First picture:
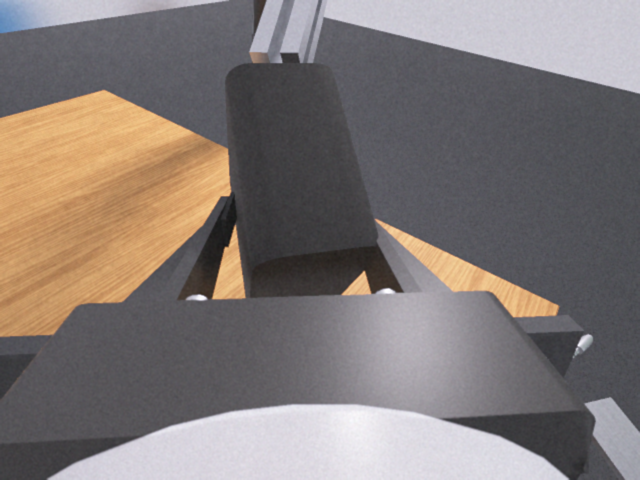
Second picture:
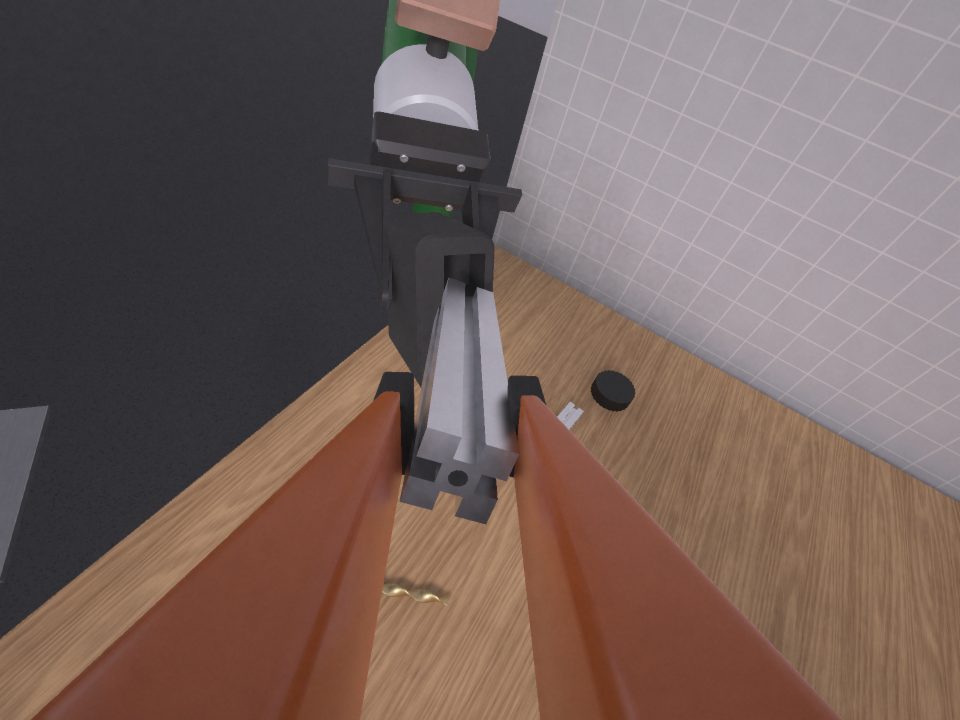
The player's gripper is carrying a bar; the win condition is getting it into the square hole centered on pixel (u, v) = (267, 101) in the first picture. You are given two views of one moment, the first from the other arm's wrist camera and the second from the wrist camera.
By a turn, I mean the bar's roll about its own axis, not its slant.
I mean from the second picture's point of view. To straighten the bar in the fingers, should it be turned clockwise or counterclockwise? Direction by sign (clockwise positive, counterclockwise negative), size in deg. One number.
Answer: -17
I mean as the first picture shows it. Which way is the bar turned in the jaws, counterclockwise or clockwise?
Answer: counterclockwise
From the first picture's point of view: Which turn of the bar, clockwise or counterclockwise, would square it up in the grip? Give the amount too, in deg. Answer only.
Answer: 17° clockwise
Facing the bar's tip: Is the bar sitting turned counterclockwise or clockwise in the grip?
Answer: counterclockwise
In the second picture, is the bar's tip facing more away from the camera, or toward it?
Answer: away
